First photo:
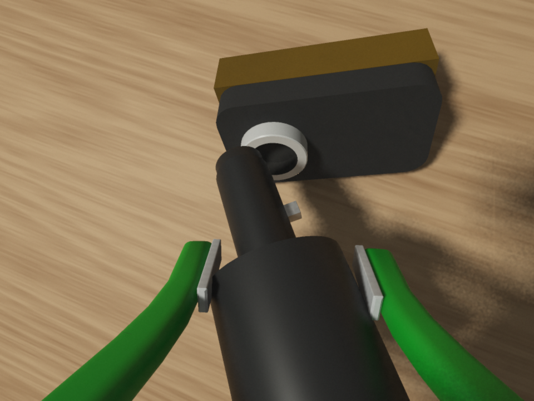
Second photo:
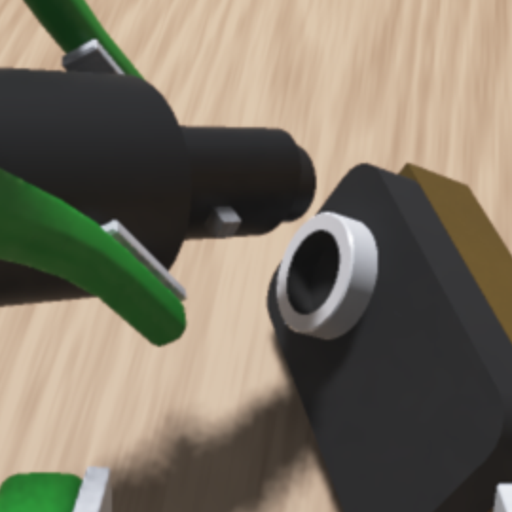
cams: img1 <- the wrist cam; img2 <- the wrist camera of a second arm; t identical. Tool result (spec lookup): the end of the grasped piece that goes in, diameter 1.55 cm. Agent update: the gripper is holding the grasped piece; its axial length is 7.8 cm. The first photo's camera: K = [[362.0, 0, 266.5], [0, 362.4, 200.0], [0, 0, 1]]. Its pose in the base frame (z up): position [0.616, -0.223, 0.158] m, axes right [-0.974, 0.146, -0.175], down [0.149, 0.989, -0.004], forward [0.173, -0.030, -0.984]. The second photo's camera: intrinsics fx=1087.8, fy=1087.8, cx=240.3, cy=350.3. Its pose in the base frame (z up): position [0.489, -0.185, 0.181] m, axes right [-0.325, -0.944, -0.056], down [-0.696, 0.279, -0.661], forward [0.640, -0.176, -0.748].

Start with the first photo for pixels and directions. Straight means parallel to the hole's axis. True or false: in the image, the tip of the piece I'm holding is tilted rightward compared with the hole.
False
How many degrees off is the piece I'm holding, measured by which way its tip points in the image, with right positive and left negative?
-19.6°
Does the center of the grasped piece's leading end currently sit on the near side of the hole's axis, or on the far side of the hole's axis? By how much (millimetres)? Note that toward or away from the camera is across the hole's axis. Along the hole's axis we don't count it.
9.8 mm to the near side
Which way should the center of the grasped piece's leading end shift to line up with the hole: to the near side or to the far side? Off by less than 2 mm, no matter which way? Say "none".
far side
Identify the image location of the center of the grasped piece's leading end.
(238, 161)
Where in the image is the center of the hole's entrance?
(273, 159)
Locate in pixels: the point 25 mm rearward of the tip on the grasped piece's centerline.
(260, 227)
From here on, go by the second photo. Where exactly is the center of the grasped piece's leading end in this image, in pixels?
(289, 182)
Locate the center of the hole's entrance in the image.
(312, 272)
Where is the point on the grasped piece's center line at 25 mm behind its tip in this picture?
(189, 184)
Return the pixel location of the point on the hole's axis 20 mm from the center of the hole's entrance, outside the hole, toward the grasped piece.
(229, 247)
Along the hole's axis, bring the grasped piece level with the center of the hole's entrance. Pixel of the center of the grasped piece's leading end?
(333, 197)
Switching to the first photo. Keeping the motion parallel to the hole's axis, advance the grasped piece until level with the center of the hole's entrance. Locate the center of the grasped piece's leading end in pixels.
(241, 137)
